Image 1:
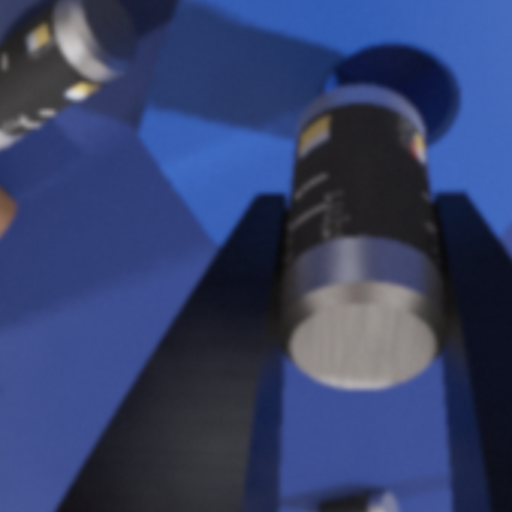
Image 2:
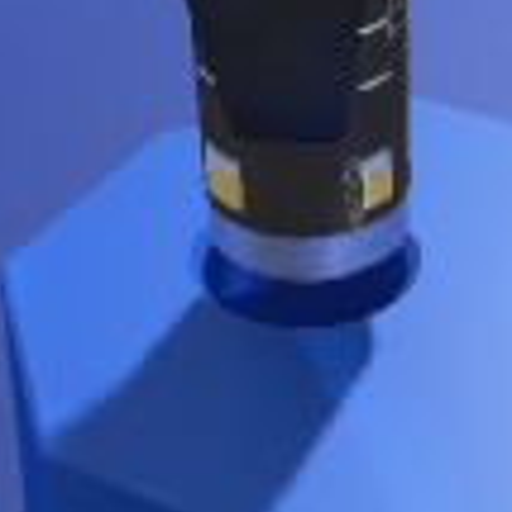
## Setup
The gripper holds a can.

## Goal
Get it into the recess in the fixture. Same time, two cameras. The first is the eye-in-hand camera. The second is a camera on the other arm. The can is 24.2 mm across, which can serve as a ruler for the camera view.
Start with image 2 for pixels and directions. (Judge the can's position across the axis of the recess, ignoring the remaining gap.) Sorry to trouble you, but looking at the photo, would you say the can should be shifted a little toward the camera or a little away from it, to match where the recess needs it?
away
